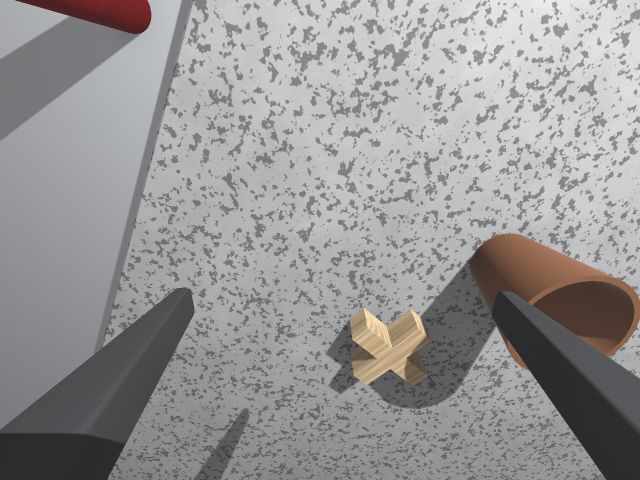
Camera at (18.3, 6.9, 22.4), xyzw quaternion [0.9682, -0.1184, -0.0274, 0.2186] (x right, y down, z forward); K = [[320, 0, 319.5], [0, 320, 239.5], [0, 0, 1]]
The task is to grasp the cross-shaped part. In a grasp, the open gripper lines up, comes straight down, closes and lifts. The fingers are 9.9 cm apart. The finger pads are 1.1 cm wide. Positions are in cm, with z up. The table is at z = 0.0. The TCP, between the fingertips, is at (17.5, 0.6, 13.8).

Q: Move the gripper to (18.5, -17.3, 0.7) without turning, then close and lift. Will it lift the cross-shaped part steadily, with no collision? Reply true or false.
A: false

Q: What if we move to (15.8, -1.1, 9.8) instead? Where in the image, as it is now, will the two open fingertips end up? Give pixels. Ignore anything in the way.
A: (203, 284) and (415, 286)

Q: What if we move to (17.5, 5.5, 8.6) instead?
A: (189, 127) and (430, 130)

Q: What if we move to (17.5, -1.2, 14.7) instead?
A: (204, 361) and (509, 364)

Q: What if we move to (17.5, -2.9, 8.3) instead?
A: (256, 289) and (444, 290)

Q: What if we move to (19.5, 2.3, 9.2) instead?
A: (259, 194) and (490, 197)

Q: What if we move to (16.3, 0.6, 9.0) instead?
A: (205, 243) and (417, 246)

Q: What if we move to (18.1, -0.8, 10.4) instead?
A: (246, 276) and (472, 278)

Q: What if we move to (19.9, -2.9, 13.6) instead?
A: (293, 357) and (560, 360)
